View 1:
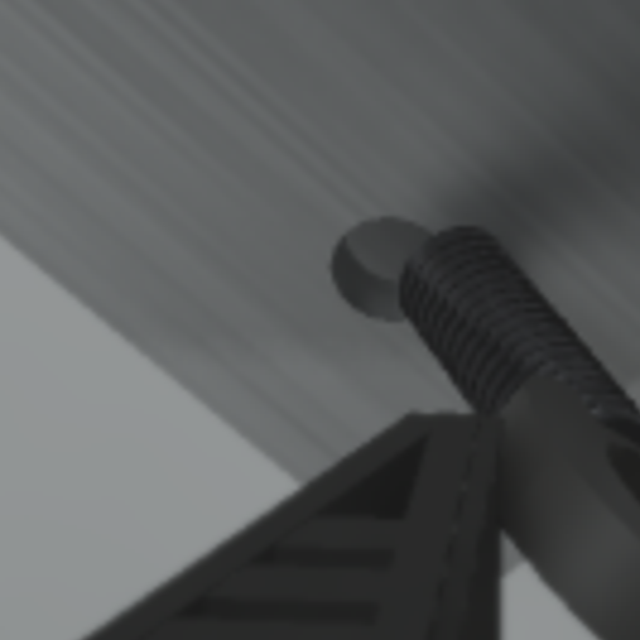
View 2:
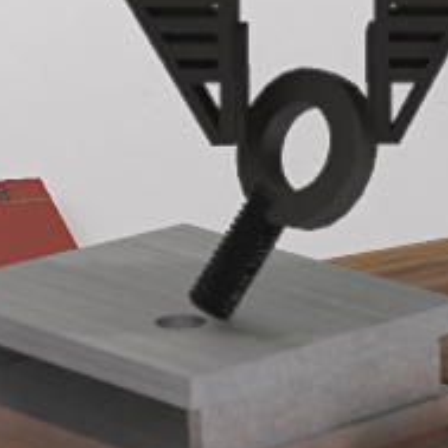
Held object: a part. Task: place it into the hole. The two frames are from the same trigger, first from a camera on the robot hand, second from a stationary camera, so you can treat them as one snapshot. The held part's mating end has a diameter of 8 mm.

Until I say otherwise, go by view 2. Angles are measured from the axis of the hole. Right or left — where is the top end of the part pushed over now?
It is pushed over to the right.

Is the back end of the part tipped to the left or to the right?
right

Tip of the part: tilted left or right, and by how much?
Left by 31.1°

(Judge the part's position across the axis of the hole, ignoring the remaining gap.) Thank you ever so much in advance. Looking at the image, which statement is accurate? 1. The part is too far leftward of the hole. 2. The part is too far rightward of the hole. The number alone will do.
2

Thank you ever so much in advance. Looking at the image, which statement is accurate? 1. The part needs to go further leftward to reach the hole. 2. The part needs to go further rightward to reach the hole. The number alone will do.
1

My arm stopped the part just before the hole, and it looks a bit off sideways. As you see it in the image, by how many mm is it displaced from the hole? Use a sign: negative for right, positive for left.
-4.4 mm

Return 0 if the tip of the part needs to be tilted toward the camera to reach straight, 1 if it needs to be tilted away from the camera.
0

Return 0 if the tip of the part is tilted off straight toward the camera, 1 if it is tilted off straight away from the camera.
1

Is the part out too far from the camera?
Yes

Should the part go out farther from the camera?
No

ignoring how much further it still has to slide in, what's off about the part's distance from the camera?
it's too far
